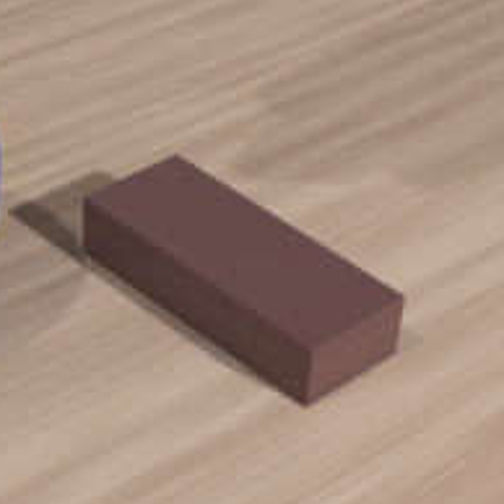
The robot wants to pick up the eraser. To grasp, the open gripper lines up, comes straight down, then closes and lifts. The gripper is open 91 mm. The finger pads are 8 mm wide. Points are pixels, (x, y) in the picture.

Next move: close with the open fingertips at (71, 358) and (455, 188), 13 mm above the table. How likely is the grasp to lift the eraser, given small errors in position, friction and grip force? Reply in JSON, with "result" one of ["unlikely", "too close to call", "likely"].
{"result": "too close to call"}
